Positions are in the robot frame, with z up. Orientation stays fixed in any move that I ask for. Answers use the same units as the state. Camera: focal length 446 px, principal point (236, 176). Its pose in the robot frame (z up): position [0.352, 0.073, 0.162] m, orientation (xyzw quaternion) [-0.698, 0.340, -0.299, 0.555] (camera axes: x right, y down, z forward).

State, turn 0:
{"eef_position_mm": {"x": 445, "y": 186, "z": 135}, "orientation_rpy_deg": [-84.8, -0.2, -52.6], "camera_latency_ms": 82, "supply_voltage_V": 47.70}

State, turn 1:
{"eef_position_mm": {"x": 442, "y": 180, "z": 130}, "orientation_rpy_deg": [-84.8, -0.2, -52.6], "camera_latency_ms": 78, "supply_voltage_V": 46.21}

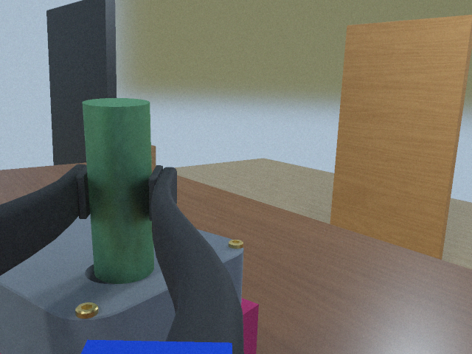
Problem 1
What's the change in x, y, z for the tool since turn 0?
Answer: {"x": -3, "y": -6, "z": -5}
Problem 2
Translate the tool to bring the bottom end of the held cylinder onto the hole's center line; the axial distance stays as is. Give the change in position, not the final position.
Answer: {"x": -1, "y": 2, "z": 0}
